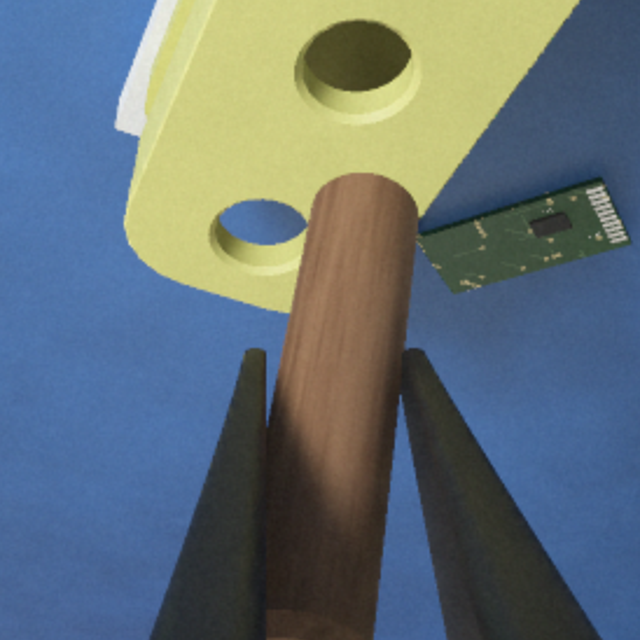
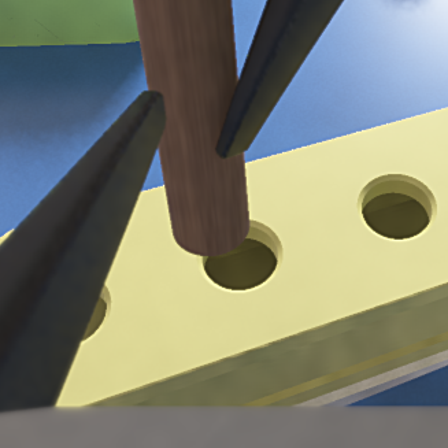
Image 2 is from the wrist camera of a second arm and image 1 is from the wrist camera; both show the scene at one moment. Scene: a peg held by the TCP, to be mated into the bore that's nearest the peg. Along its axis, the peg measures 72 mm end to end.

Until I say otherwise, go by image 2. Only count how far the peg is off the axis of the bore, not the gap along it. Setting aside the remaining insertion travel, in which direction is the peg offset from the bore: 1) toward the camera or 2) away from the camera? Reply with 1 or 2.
1
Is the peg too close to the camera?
Yes.
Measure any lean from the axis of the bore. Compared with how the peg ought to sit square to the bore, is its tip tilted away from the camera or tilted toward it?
Toward it
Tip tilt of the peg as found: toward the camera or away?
As found, the tip is tilted 7° toward the camera.
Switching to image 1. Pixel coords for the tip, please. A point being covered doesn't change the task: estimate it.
(366, 206)
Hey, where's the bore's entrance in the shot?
(357, 74)
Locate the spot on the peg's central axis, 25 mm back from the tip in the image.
(346, 332)
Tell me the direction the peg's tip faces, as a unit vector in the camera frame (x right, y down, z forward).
[0.16, -0.76, 0.63]
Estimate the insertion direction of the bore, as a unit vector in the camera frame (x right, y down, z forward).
[0.05, -0.81, 0.59]
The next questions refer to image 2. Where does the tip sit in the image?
(212, 232)
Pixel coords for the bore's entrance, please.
(240, 254)
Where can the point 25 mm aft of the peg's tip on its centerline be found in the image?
(201, 145)
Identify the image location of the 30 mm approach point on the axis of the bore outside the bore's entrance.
(234, 176)
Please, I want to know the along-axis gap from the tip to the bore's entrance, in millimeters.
19.7 mm
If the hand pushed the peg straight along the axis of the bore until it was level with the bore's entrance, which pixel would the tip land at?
(217, 280)
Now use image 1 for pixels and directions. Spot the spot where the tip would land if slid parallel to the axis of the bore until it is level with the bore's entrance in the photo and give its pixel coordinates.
(365, 116)
